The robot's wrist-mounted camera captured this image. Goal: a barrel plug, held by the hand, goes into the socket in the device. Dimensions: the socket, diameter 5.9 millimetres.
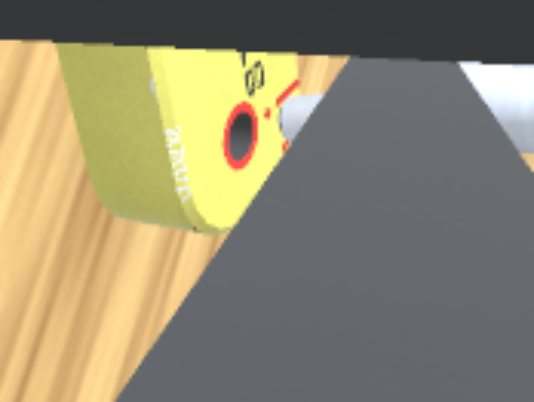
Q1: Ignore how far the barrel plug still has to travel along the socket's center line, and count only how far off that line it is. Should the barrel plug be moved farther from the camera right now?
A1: Yes

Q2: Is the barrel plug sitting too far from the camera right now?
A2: No

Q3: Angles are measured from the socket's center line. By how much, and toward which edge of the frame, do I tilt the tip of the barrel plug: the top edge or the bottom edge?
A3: 11° toward the top edge

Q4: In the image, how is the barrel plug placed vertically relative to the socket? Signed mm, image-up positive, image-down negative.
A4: +2 mm
